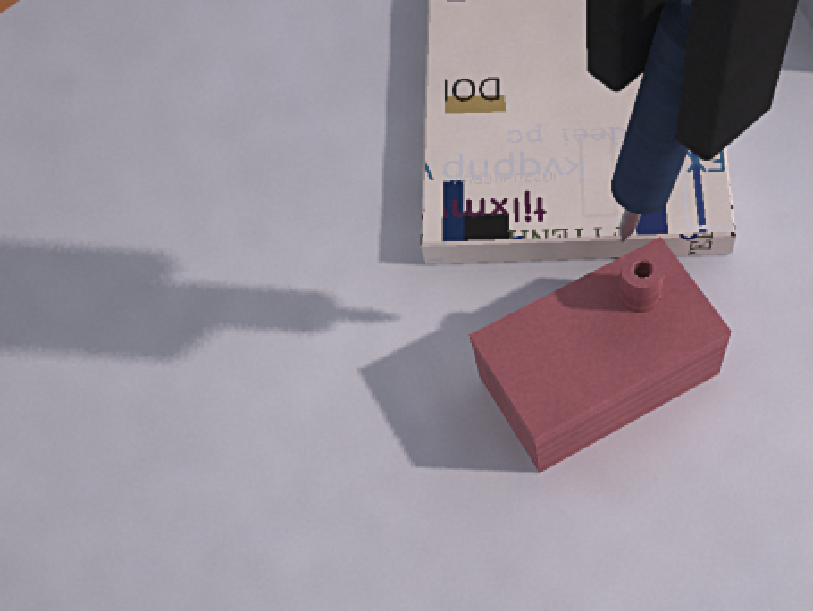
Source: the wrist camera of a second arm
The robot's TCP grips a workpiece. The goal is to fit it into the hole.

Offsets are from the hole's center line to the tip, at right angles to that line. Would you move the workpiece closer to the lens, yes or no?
Yes
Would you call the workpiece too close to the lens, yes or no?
No
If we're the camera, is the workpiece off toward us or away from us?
away from us
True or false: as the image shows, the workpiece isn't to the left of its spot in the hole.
False
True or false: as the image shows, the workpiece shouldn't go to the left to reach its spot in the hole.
True
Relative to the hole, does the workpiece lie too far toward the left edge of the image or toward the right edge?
It lies too far toward the left edge.
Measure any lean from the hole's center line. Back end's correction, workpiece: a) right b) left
b
